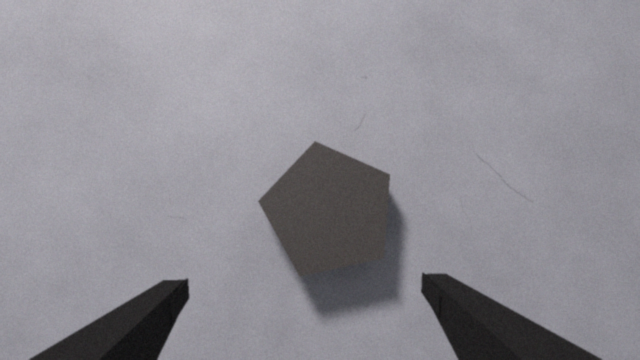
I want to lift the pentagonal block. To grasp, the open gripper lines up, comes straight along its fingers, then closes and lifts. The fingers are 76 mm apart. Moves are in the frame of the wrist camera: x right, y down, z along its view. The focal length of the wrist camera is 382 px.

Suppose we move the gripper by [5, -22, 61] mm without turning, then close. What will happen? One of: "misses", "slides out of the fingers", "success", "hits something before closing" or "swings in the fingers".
success

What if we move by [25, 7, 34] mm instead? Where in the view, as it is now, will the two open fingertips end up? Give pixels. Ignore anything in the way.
[278, 282] and [459, 277]

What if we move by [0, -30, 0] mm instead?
[189, 195] and [421, 191]

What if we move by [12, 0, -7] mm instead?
[219, 294] and [464, 288]
